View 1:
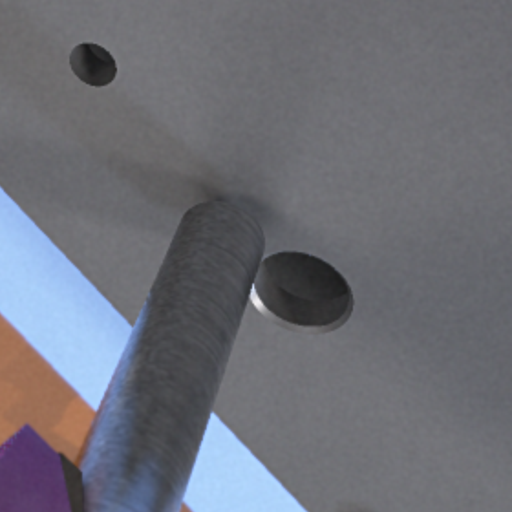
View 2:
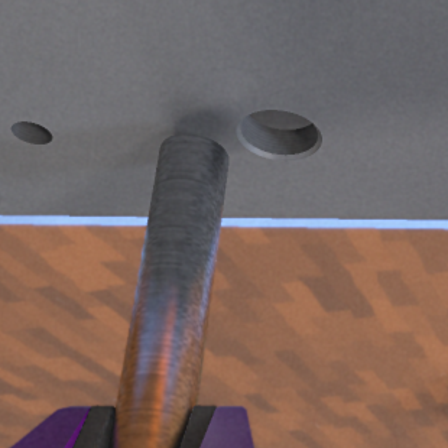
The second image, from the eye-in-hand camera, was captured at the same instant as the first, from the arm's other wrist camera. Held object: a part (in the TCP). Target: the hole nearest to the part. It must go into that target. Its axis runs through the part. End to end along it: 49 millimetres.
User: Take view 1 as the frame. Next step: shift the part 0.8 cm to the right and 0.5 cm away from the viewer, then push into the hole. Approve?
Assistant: Not yet. Swing the part's back end 2° to the left and 4° away from the viewer, pivoting on its tip. Then make that move, and guide it straight in.
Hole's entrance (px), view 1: [299, 293]
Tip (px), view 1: [221, 237]
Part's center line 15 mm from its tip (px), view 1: [175, 357]
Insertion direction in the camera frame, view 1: [0.37, -0.51, 0.78]
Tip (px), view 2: [194, 156]
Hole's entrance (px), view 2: [279, 136]
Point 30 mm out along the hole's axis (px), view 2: [259, 393]
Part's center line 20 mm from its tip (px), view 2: [170, 316]
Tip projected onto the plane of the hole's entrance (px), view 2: [197, 136]
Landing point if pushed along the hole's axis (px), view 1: [229, 219]
